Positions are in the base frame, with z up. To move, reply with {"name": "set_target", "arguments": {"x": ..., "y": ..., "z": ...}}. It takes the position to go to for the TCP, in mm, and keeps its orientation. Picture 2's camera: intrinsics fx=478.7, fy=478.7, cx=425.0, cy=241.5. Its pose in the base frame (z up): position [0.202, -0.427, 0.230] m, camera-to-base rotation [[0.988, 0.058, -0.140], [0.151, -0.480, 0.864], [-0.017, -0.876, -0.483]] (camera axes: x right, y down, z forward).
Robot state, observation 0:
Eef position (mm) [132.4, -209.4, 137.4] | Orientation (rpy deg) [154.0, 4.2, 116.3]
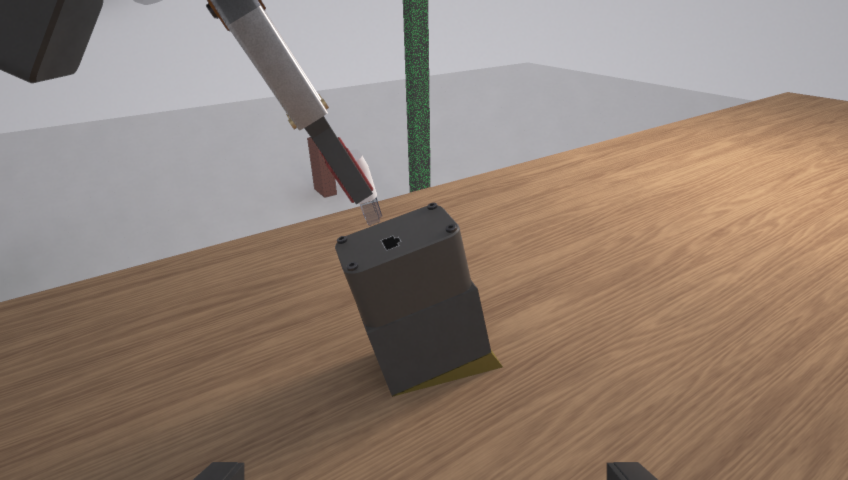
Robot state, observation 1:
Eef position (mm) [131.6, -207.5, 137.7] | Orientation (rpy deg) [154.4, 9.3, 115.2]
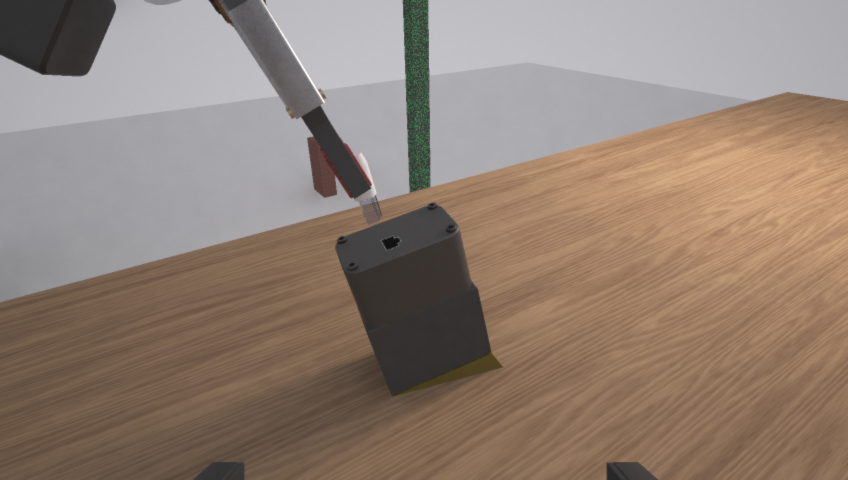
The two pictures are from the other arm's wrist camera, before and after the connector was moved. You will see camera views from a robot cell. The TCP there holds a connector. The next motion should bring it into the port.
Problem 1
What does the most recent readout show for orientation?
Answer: [154.4, 9.3, 115.2]
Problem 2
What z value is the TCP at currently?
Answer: 137.7
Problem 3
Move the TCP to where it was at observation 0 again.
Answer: {"name": "set_target", "arguments": {"x": 132.4, "y": -209.4, "z": 137.4}}
